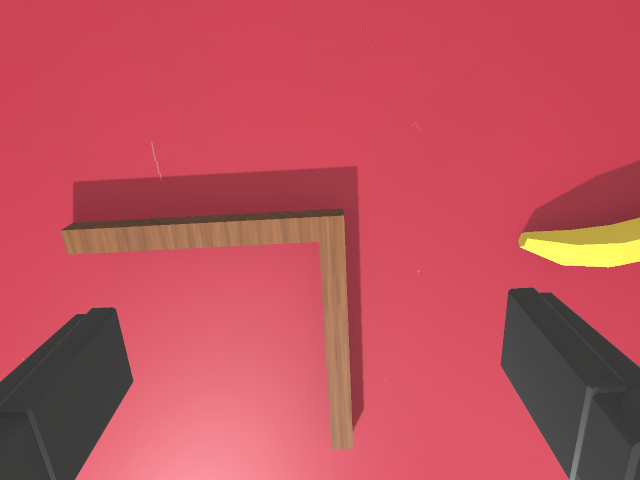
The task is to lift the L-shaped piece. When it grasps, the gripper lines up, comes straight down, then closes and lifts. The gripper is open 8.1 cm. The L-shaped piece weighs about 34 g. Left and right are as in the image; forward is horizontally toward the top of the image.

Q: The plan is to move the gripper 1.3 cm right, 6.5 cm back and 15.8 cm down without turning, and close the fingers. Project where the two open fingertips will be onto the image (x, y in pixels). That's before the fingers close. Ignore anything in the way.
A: (270, 286) and (408, 279)

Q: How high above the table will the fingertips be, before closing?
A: 0.4 cm

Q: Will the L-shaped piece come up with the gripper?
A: Yes.

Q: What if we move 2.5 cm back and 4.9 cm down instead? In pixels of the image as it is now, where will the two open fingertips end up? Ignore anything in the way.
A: (196, 325) and (437, 314)

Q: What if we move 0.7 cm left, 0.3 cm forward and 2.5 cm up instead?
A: (16, 417) and (518, 396)

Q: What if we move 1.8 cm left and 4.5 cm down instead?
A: (125, 261) and (388, 248)

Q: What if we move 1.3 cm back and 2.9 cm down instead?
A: (174, 324) and (457, 311)
